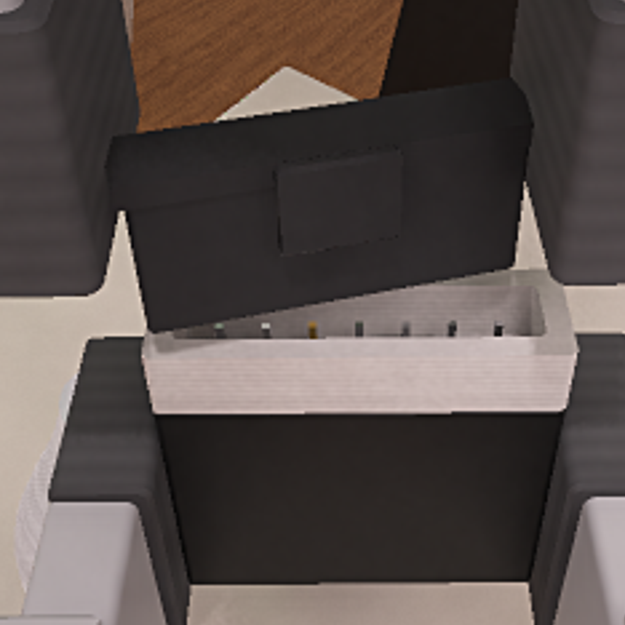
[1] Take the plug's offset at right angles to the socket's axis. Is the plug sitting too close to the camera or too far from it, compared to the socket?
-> Too far
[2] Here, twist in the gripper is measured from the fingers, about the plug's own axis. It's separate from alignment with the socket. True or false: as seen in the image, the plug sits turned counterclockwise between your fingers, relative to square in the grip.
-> True
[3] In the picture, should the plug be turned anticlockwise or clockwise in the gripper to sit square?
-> clockwise
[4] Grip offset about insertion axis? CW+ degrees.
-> -13.6°
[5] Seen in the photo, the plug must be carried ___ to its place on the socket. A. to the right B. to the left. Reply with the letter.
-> A
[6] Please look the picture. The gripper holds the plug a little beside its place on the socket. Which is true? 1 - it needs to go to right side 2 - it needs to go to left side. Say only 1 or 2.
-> 1
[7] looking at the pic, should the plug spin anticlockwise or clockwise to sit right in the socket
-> clockwise
